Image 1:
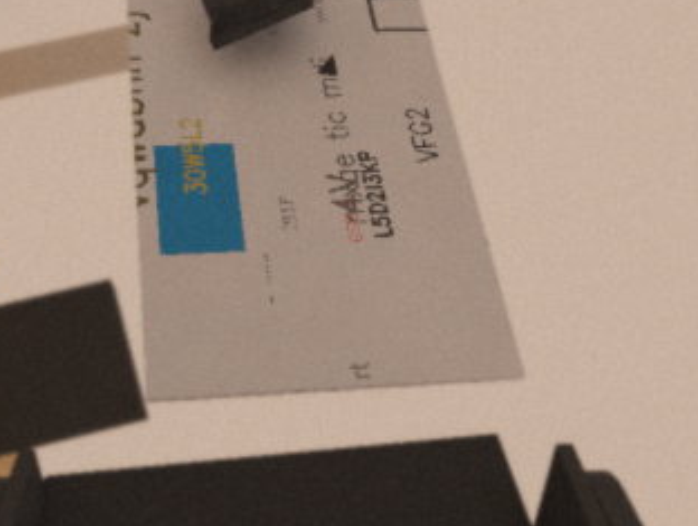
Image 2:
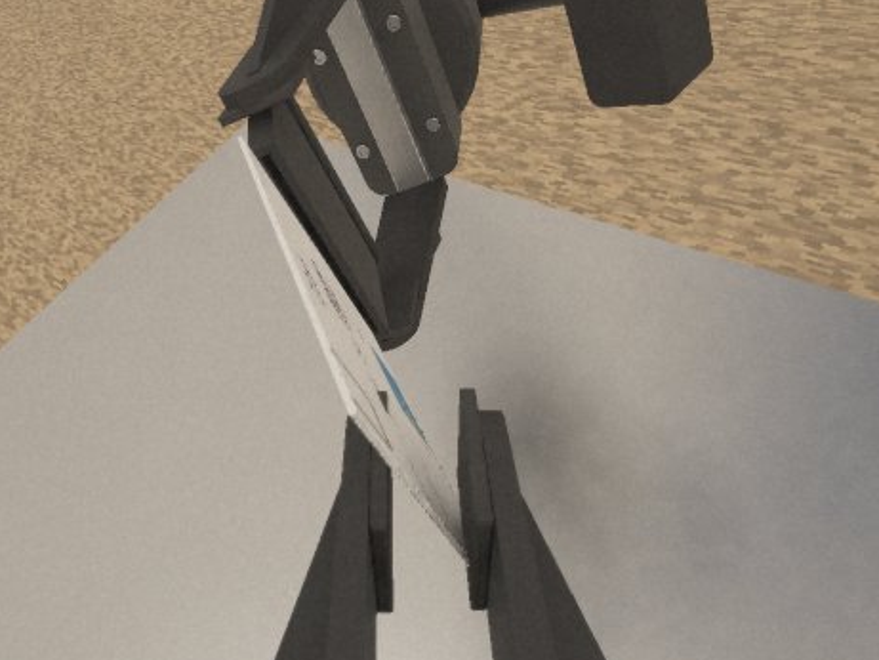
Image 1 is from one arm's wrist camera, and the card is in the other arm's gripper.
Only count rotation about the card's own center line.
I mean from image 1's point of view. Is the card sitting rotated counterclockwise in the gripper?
no

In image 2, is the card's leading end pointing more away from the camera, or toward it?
away

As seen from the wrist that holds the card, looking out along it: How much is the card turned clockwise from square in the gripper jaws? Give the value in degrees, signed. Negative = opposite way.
-25

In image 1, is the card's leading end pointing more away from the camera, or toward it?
toward

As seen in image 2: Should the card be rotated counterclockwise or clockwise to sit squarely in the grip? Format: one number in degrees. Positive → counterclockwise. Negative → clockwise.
-25
